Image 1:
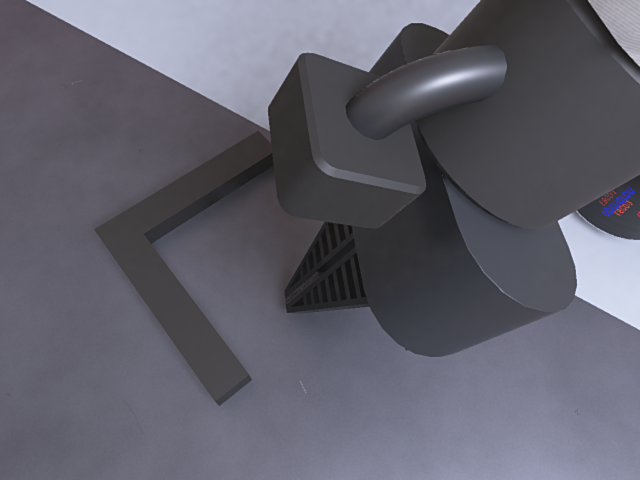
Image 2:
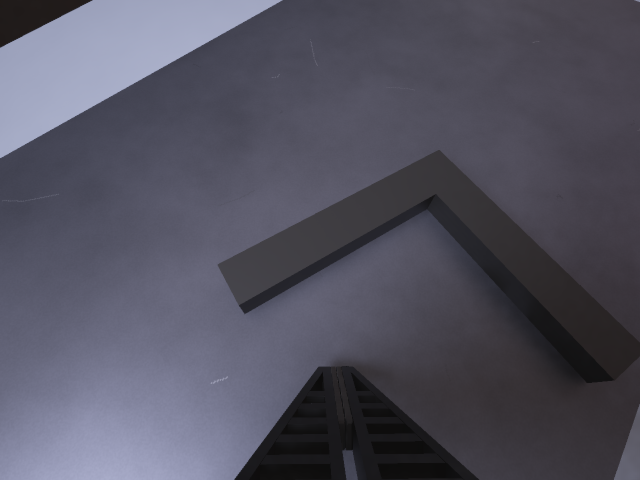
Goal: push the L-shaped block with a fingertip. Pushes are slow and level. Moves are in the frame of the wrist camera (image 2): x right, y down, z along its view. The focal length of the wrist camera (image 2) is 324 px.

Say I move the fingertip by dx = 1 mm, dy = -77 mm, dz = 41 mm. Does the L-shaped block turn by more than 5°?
Yes.
